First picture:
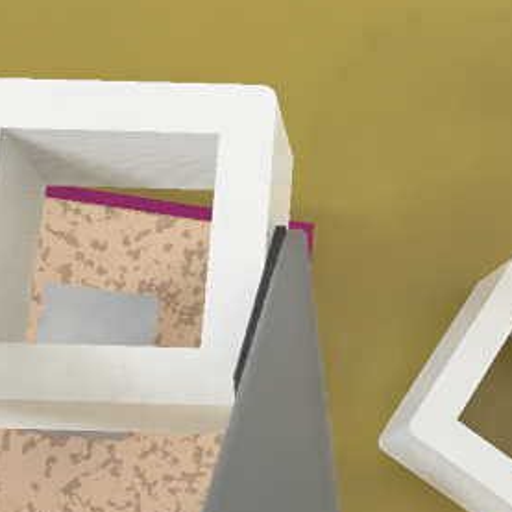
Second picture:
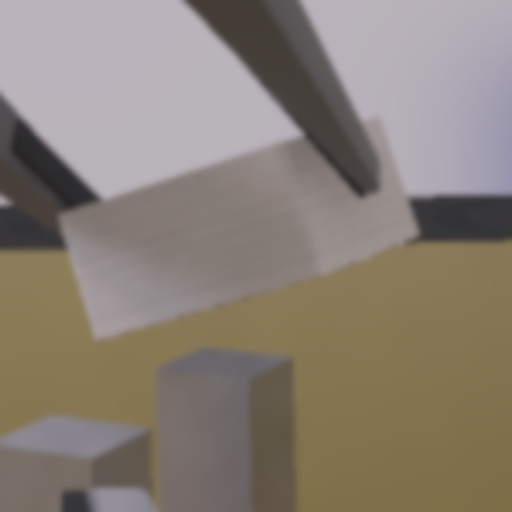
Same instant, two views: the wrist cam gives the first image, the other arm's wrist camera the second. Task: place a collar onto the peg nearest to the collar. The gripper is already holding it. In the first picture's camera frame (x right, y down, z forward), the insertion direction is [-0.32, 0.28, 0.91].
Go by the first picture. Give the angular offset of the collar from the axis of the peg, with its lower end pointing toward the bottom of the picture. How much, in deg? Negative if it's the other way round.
1.4
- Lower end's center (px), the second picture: (261, 287)
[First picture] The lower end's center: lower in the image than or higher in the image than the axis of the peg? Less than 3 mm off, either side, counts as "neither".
Higher
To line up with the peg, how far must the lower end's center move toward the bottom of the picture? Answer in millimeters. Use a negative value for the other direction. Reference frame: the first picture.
7
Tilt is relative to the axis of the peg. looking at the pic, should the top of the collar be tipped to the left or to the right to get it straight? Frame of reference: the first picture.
right
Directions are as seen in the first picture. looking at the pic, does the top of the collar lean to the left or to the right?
left
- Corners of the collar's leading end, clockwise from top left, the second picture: (91, 343), (208, 296), (423, 234), (325, 276)
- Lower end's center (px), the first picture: (134, 282)
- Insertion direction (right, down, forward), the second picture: [0.03, 1.00, 0.03]
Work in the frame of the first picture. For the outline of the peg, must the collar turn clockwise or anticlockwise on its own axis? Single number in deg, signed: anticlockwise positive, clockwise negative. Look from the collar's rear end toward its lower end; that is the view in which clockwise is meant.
-1.3
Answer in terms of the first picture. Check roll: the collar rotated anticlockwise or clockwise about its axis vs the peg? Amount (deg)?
Anticlockwise, 1.3°
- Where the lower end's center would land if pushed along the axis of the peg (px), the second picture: (263, 355)
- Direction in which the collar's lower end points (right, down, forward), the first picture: [0.00, 0.31, 0.95]
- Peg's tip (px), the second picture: (224, 362)
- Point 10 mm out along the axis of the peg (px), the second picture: (223, 299)
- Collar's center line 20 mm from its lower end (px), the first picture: (98, 235)
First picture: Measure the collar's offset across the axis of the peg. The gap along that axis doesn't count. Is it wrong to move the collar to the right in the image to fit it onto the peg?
Yes
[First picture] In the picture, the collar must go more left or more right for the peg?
More left
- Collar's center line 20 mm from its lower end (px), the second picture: (223, 166)
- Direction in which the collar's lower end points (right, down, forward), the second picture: [0.30, 0.94, -0.14]
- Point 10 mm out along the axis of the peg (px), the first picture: (101, 328)
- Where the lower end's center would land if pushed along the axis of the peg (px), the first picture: (126, 301)
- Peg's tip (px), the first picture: (95, 344)
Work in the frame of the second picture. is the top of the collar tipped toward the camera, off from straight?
no
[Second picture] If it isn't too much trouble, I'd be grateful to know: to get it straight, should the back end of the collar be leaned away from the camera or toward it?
Toward
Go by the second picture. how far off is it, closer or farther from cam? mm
farther, 5 mm
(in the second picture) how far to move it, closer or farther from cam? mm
closer, 5 mm
